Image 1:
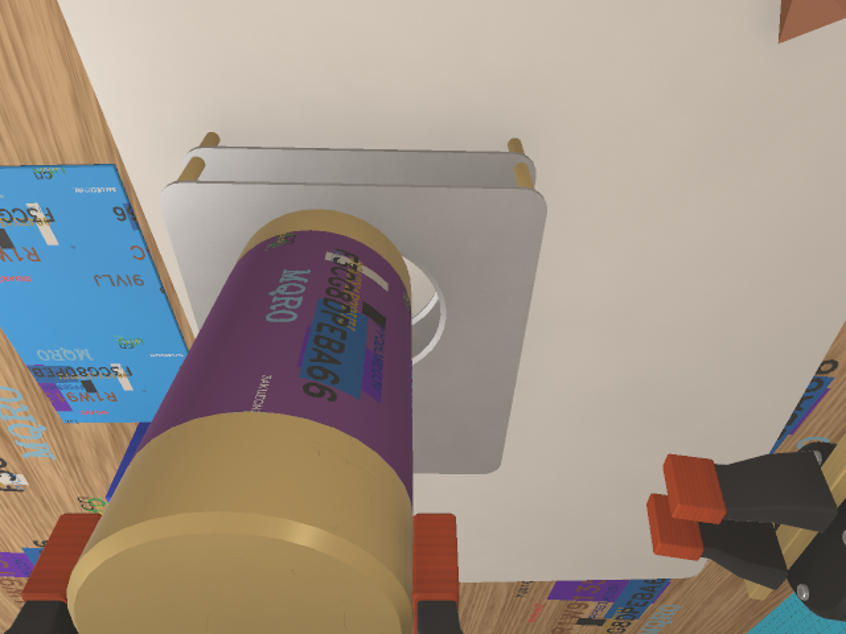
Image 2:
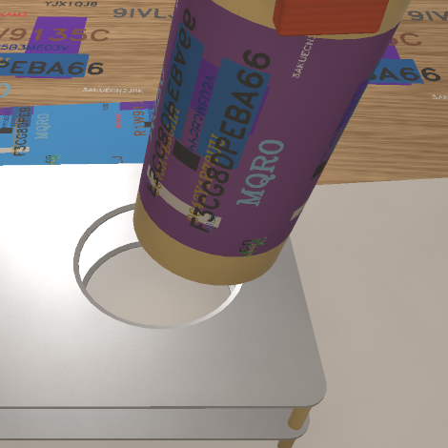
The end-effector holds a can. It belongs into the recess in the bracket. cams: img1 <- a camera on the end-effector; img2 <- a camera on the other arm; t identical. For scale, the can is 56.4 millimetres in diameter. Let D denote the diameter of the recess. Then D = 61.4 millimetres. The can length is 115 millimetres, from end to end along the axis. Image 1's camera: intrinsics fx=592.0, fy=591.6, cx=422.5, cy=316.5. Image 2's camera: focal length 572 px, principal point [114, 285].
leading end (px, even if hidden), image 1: [325, 287]
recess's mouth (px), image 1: [354, 315]
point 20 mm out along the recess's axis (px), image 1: [349, 354]
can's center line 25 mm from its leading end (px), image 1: [315, 330]
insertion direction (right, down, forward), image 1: [0.00, -0.66, 0.75]
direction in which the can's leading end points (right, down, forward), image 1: [-0.02, -0.54, 0.84]
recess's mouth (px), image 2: [158, 258]
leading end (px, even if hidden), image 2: [205, 230]
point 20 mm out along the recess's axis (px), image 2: [160, 220]
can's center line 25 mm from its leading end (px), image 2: [223, 180]
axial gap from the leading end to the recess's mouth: 6.9 mm
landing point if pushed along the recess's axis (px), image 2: [204, 243]
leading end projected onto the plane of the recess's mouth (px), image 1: [327, 274]
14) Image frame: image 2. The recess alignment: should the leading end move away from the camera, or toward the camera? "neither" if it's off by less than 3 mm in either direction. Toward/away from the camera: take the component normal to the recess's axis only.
toward
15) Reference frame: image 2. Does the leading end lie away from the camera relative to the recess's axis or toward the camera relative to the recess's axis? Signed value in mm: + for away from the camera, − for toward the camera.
10.1
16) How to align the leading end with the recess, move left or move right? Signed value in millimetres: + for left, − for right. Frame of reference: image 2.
16.8
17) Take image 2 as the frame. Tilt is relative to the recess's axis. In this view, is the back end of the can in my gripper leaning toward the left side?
No
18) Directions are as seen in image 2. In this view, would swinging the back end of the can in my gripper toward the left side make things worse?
No
